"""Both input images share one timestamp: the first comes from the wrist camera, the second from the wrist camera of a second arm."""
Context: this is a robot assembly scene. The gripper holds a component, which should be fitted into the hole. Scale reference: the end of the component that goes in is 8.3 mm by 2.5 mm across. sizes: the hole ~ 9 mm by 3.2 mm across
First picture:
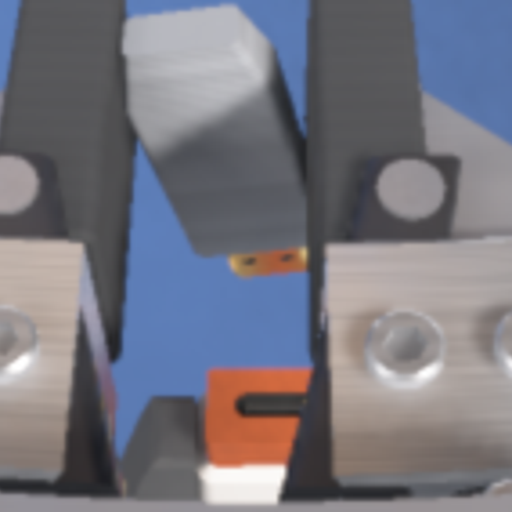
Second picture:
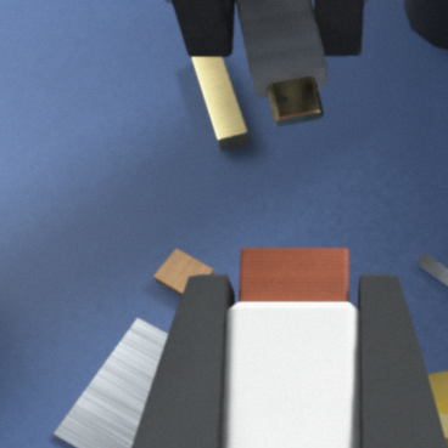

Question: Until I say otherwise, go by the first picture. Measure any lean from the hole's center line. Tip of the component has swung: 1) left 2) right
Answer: 2
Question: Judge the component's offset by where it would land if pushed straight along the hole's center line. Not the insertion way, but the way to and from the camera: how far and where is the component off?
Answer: 4 mm too far from the camera
